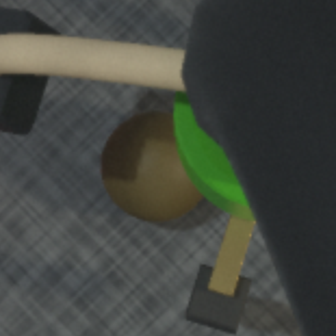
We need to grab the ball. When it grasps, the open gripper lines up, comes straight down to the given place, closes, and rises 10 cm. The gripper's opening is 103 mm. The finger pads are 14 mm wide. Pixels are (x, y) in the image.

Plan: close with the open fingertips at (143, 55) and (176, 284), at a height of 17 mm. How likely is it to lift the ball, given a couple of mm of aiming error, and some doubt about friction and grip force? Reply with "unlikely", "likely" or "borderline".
likely
